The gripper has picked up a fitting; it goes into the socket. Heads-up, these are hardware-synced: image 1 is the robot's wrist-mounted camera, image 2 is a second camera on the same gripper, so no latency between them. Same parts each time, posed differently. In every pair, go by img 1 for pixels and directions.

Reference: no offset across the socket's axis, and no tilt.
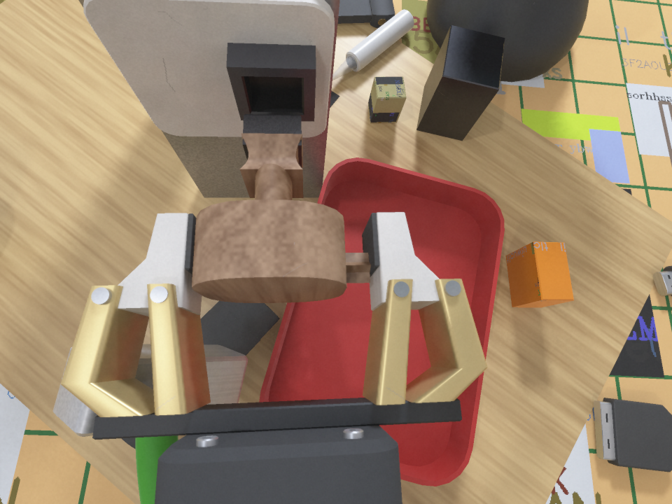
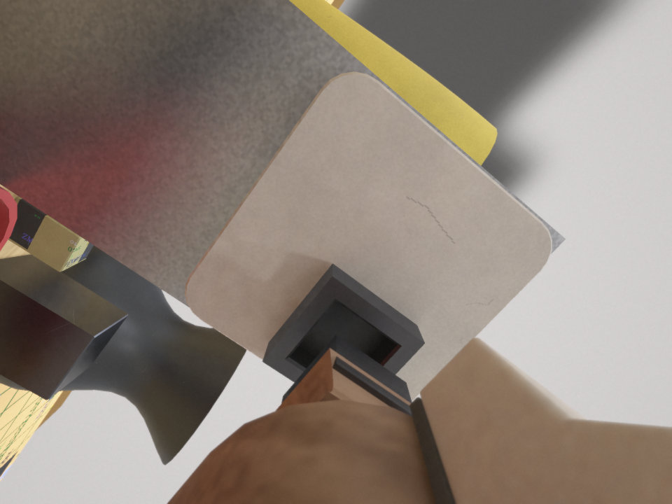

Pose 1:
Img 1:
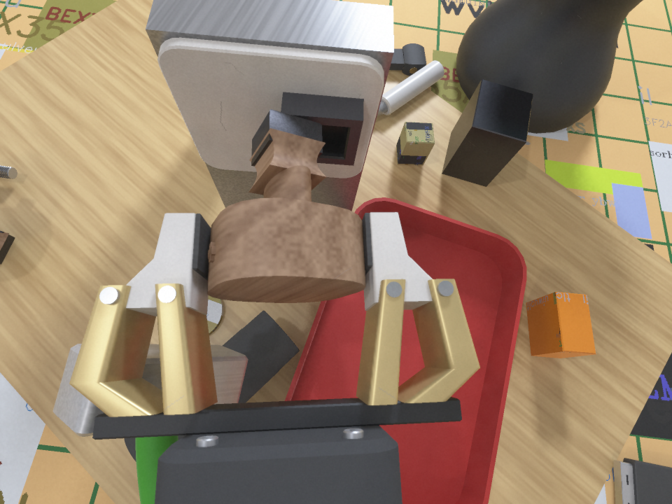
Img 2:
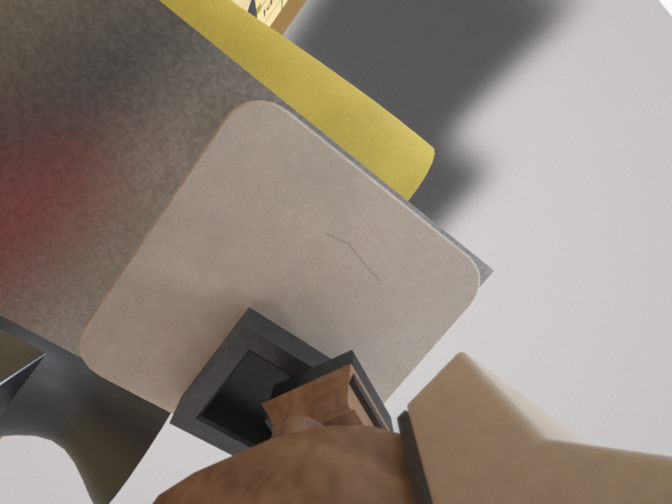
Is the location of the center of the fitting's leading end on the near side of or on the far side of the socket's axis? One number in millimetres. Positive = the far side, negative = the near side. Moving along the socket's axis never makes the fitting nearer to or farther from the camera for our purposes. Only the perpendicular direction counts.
-10

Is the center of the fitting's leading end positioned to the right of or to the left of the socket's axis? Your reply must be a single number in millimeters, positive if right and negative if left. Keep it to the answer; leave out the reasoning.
-13
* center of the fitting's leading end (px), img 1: (286, 130)
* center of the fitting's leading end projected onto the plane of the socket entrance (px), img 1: (286, 122)
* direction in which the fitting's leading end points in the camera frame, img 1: [-0.03, -0.96, 0.26]

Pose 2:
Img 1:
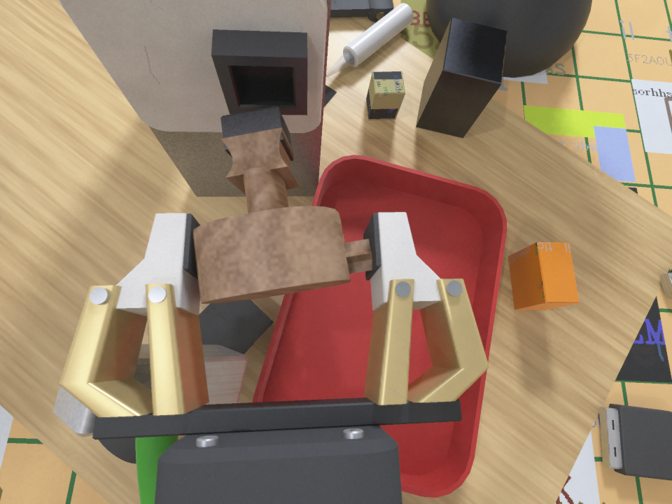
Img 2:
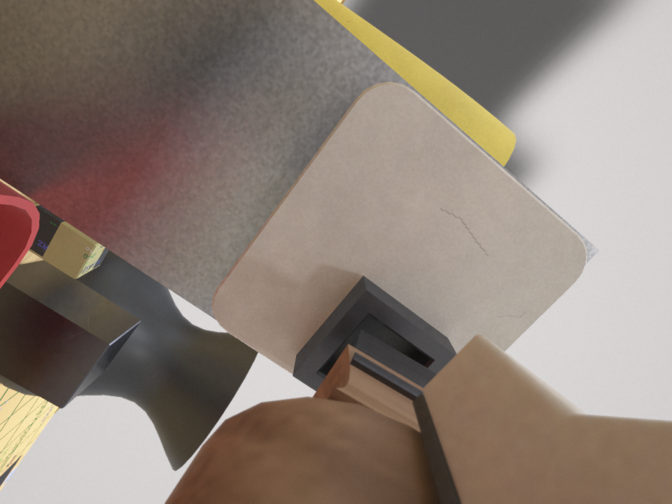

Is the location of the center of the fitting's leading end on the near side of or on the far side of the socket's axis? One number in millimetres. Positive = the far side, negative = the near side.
3

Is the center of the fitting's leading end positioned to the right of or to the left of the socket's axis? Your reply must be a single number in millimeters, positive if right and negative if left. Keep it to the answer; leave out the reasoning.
-2
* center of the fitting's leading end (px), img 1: (257, 123)
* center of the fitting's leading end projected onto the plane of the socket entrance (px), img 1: (257, 94)
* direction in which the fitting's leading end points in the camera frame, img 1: [-0.16, -0.98, 0.12]

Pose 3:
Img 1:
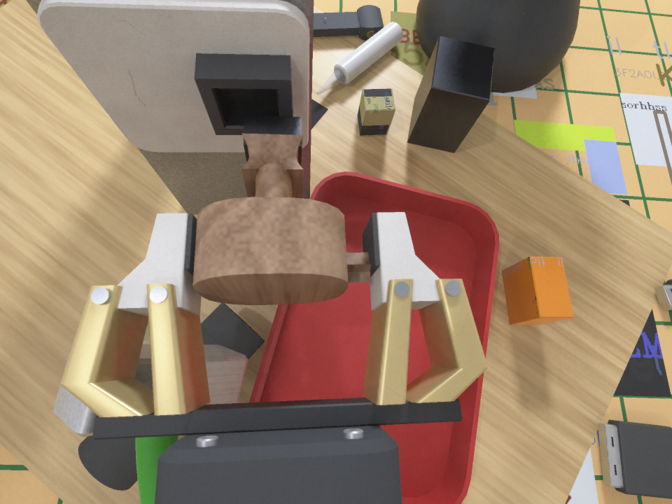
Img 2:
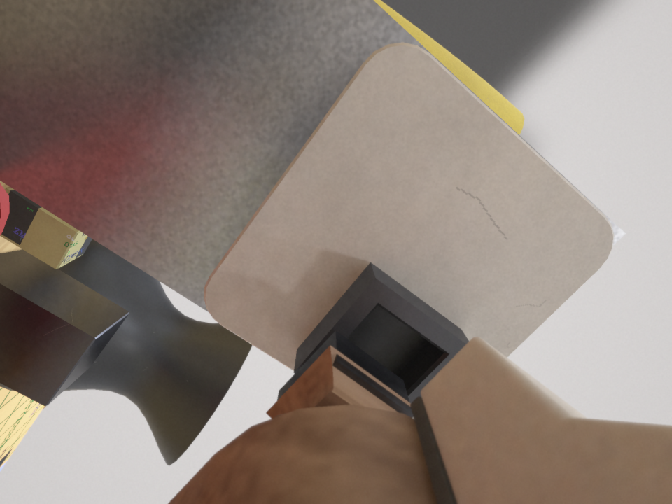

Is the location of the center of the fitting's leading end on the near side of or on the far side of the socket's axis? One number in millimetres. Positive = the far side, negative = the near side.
5

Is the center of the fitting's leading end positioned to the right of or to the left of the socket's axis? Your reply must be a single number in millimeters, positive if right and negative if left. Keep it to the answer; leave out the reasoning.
8
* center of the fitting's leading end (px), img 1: (274, 132)
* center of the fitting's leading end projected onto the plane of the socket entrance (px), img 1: (274, 122)
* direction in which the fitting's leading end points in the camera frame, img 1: [-0.05, -0.95, 0.29]
